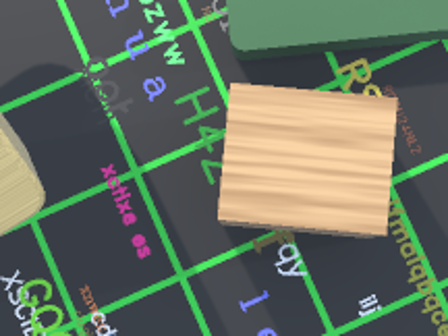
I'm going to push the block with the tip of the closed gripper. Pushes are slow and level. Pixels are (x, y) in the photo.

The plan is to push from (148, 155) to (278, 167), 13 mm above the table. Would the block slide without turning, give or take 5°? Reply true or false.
true
